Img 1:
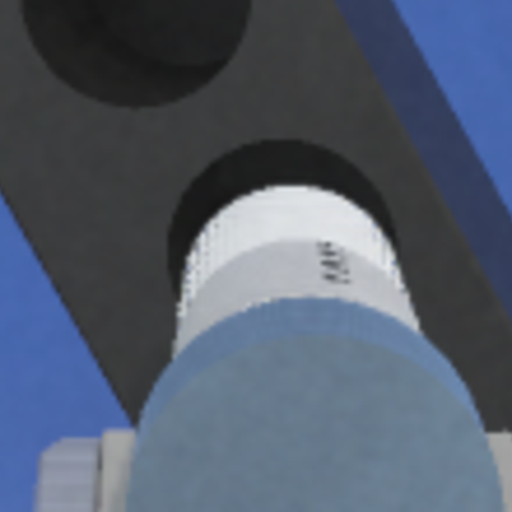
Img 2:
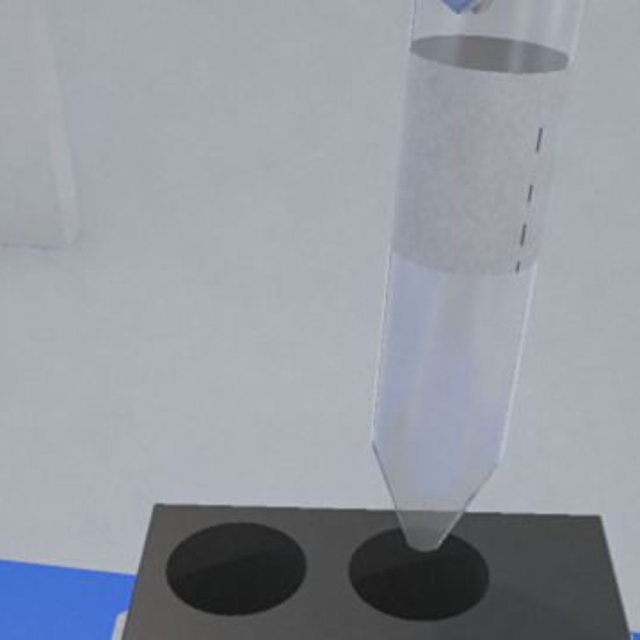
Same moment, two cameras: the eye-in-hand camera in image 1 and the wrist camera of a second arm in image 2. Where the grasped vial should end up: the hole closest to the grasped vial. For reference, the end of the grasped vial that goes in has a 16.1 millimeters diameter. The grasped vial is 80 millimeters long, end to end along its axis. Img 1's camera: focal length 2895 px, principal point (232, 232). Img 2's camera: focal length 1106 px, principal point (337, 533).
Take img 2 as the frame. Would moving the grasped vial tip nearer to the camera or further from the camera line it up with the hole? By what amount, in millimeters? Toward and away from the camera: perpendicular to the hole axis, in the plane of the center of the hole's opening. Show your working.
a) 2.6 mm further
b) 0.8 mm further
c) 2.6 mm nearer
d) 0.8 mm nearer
Tip at (423, 542), hole at (418, 571)
Gap along the axis ≈ 4.4 mm
Pushed straight in, it lands at (421, 567)
Its miss has a component of 4.3 px further from the camera
Scale that way ≈ 5.08 px/mm
Offset = 4.3 / 5.08 = 0.8 mm
So: d
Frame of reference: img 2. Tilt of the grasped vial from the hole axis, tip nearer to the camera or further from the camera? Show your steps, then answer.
If it were straight, the grasped vial would be seen about 50° from end-on
It's seen about 55° from end-on
Its rear end leans 55 - 50 = 5° further from the camera, so its tip points nearer to the camera
So: Nearer
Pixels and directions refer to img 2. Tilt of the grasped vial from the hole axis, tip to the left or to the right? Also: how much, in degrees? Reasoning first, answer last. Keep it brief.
Tip at (423, 542)
50 mm back along its center line: (477, 147)
If it were straight, that would be at (455, 160)
The difference has a component of 20.9 px to the right
At about 9.92 px/mm, that's 20.9 / 9.92 = 2.1 mm
Its rear end leans asin(2.1 / 50) = 2° that way, so its tip points to the left
So: Left, 2°
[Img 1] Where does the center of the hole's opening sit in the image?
(282, 254)
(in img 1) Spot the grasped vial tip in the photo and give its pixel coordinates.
(288, 262)
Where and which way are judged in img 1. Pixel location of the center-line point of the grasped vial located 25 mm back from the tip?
(294, 321)
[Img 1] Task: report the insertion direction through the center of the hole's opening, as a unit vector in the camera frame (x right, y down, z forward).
[0.10, -0.15, 0.98]
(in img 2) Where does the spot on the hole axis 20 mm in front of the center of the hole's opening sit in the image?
(429, 447)
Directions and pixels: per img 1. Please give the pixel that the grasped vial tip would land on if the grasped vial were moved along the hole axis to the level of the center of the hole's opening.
(293, 253)
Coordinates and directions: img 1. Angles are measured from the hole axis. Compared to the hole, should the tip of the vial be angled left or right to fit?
Right.
